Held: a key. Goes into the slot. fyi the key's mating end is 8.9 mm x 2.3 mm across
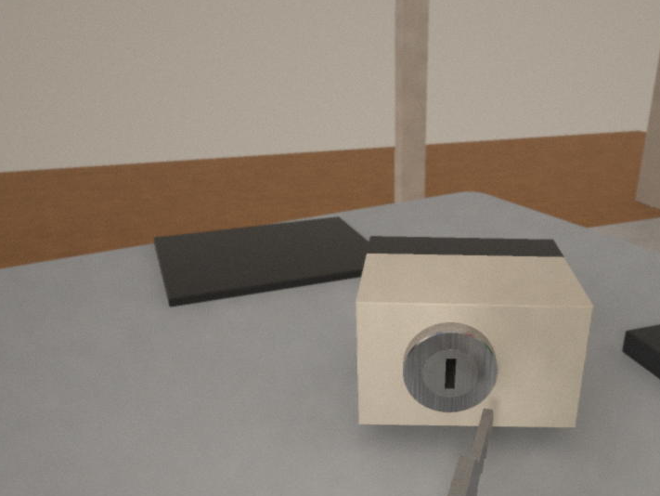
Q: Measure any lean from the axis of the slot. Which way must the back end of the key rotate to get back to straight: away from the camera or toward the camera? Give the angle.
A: Away from the camera, 3°
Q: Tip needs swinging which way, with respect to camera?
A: Toward the camera.
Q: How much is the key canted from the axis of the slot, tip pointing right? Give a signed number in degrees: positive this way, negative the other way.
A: 14
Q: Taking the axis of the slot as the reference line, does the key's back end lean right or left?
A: left
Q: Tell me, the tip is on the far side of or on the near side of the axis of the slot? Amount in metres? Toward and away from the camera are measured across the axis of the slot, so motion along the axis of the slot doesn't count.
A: 0.0079 m to the far side
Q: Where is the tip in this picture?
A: [488, 416]
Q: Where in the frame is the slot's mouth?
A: [450, 373]
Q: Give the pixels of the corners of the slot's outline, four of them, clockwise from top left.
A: [445, 358], [456, 358], [454, 388], [444, 388]
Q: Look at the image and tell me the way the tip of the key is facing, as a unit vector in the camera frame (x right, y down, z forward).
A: [0.25, -0.38, 0.89]
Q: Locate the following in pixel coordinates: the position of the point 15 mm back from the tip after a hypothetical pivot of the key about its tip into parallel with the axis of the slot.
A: [495, 455]
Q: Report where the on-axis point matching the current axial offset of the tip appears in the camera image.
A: [452, 395]
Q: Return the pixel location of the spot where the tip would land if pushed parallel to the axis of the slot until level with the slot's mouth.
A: [485, 394]
